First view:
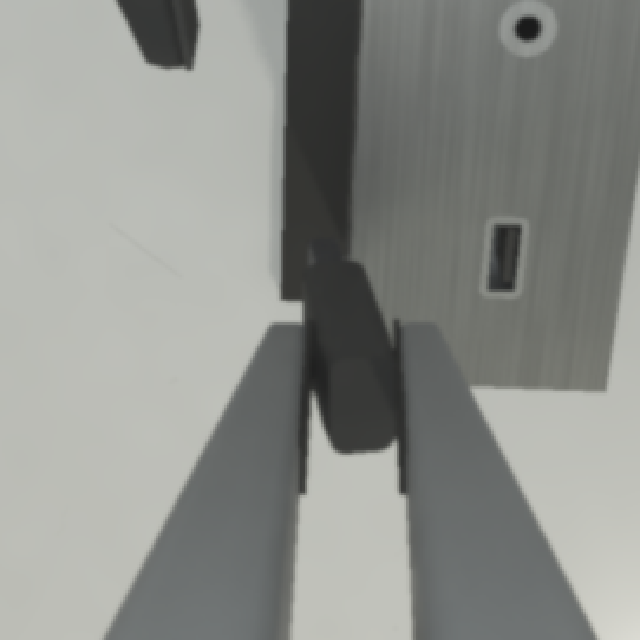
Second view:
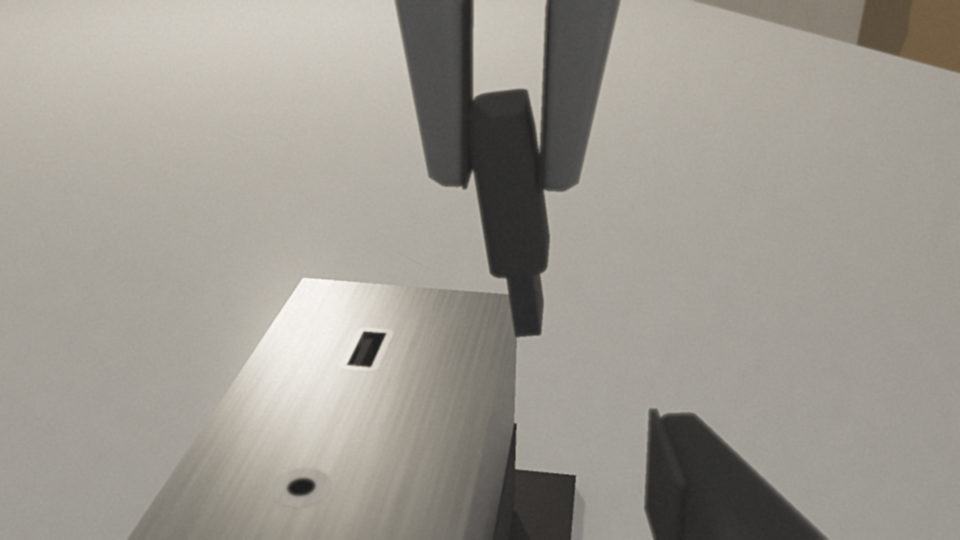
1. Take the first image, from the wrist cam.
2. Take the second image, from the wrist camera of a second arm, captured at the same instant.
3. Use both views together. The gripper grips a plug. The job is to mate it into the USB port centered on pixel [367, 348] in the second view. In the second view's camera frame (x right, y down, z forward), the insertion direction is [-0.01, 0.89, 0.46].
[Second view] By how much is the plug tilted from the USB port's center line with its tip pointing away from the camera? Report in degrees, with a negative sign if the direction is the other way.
-2
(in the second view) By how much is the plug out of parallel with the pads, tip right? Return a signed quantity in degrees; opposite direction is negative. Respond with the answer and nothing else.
+9
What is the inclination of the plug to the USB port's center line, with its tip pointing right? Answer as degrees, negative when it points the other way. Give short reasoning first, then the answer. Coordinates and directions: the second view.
Tip at (530, 319)
30 mm back along its center line: (506, 155)
If it were straight, that would be at (536, 155)
The difference has a component of 29.4 px left
At about 6.3 px/mm, that's 29.4 / 6.3 = 4.7 mm
Its rear end leans asin(4.7 / 30) = 9° that way, so its tip points right
So: +9
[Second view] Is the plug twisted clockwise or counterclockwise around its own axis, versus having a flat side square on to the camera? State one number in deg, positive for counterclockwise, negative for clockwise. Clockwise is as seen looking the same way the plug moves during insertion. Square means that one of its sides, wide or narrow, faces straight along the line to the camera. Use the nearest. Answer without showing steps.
-7
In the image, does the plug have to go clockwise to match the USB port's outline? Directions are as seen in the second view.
Yes.
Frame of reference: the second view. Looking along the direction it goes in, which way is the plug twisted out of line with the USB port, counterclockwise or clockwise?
It's twisted 3° counterclockwise out of line.
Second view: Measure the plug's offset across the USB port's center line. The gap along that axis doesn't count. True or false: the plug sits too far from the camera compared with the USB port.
False
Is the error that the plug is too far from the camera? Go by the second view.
No
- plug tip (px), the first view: (322, 272)
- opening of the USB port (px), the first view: (504, 258)
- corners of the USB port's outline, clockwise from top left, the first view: (493, 223), (522, 224), (515, 292), (486, 290)
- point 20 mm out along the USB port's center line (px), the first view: (518, 315)
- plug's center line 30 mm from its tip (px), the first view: (352, 372)
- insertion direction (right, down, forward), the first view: [0.00, -0.42, 0.91]
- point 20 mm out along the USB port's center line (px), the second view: (361, 249)
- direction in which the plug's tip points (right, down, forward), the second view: [0.15, 0.89, 0.43]
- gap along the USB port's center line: 9.1 mm
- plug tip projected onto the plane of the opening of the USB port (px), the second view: (528, 364)
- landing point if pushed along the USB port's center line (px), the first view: (324, 247)
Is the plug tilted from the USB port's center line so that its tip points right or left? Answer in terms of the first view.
left
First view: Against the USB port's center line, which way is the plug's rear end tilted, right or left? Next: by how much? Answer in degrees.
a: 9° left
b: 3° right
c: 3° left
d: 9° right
d
